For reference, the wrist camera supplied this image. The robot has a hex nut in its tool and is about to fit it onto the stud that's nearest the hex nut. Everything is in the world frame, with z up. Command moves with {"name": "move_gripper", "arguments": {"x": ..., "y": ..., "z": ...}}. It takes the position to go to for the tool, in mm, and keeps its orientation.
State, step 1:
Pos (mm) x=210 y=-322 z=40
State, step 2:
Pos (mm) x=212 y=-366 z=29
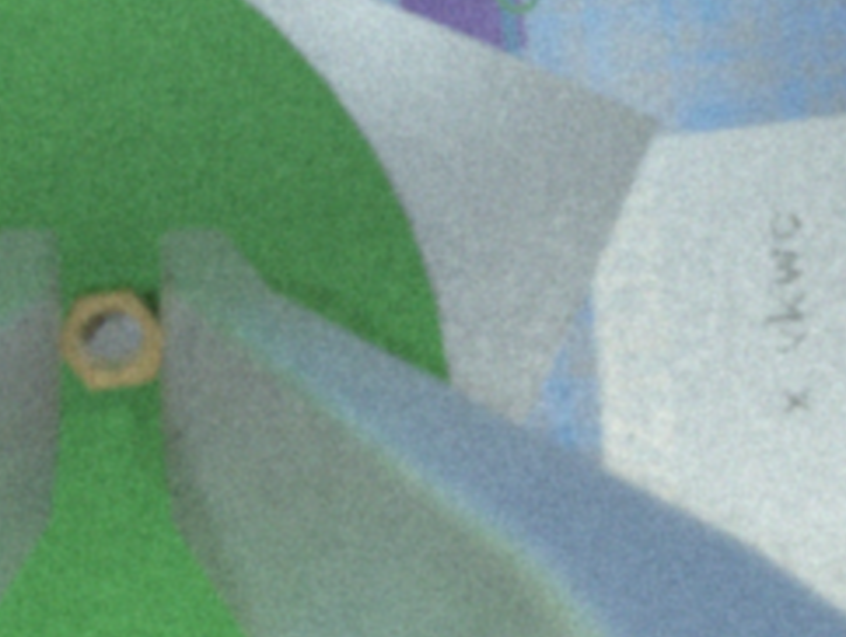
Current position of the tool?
x=212 y=-366 z=29
